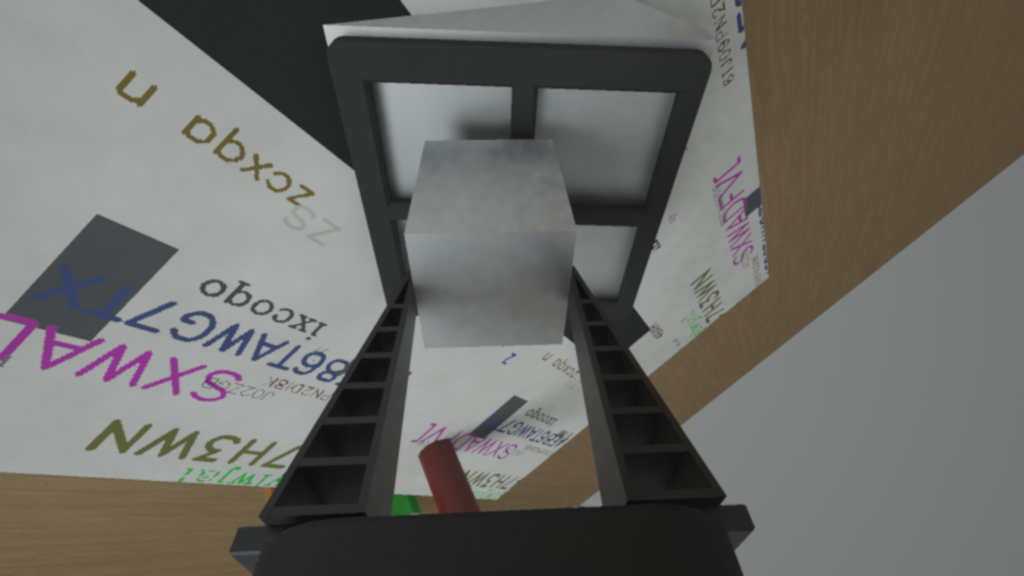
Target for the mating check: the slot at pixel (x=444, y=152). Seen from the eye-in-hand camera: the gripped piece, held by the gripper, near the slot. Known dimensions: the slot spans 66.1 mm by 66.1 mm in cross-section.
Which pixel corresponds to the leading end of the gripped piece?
(490, 195)
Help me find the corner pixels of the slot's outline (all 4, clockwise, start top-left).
(367, 83), (511, 89), (507, 207), (390, 204)
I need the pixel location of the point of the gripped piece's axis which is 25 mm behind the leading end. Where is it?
(491, 223)
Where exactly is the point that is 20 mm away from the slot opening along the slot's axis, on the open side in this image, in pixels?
(440, 173)
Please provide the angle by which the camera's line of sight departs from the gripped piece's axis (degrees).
30
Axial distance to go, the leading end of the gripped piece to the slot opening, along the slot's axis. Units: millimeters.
16.2 mm
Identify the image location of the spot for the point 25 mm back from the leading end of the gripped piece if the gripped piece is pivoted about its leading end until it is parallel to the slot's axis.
(488, 226)
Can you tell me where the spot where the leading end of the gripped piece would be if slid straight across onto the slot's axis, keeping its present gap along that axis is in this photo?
(441, 169)
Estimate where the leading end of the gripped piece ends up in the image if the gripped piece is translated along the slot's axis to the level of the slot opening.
(491, 178)
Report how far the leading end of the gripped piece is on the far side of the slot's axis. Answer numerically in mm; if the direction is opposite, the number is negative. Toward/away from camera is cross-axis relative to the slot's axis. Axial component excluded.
+10.7
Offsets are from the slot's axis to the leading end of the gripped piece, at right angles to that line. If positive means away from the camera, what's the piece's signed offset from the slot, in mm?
+10.7 mm
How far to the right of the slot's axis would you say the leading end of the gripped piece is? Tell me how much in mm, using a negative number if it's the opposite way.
+25.7
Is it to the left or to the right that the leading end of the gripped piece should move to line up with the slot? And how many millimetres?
25.7 mm left
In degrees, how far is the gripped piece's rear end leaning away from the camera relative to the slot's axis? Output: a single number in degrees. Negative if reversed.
-4
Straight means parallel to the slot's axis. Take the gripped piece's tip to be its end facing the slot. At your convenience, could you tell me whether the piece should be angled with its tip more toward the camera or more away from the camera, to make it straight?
Toward
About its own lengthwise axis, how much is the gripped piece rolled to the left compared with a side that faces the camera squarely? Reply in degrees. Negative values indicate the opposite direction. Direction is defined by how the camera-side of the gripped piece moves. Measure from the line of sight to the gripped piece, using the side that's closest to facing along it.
0
